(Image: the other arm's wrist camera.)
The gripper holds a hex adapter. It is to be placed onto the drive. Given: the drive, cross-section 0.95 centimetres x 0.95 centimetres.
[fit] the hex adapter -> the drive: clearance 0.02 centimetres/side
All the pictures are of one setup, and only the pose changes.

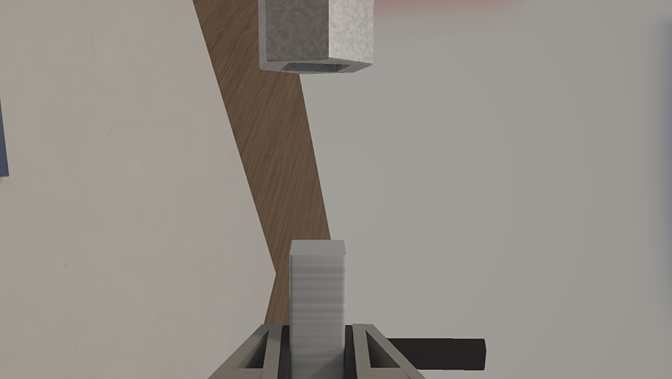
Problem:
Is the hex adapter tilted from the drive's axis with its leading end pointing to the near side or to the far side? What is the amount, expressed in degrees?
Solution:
Near side, 4 degrees

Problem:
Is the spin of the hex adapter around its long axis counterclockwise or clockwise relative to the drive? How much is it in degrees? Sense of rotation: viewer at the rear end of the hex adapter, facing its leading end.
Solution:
Counterclockwise, 13 degrees

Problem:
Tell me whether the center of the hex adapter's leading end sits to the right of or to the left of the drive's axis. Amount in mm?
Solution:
Left, 0.8 mm
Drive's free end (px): [318, 247]

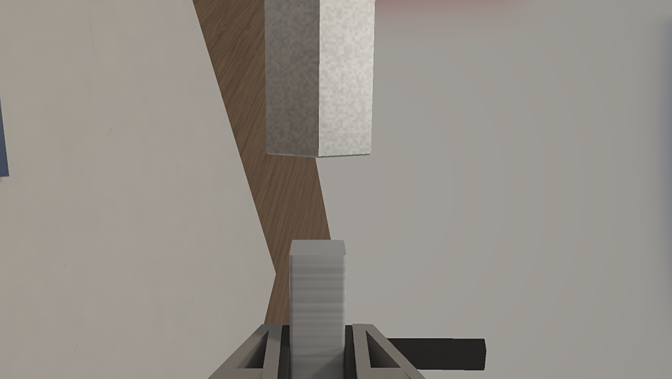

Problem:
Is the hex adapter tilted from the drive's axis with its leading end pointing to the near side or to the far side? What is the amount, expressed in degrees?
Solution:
0 degrees

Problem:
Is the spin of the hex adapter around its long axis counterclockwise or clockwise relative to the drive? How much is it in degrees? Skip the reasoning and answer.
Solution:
0 degrees

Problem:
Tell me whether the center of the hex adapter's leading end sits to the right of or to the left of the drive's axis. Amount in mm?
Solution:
0.0 mm
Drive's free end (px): [318, 247]

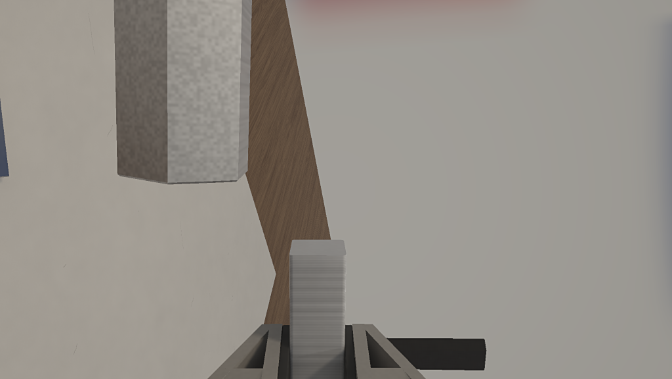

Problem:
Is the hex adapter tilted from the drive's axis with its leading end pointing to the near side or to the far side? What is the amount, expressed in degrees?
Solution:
0 degrees

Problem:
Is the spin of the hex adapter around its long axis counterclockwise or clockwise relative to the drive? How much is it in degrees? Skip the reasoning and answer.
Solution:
0 degrees

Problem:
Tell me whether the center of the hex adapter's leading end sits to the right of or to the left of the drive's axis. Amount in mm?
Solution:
Left, 20.7 mm
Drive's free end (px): [318, 247]

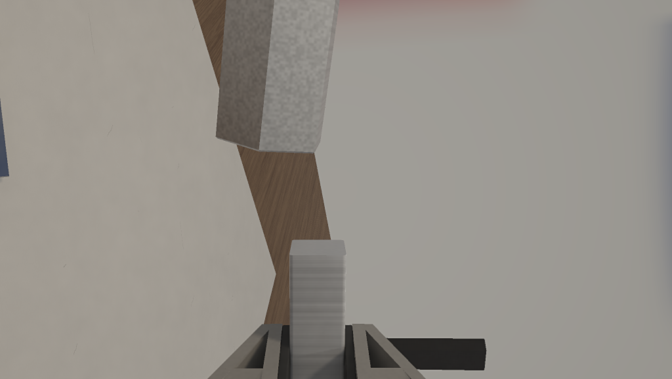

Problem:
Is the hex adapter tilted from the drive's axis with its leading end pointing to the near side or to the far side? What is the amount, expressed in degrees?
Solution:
Far side, 7 degrees

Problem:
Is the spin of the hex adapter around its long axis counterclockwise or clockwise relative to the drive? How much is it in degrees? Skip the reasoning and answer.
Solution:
Clockwise, 5 degrees

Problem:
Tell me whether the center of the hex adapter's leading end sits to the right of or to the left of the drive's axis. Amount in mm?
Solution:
Left, 8.3 mm
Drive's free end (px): [318, 247]
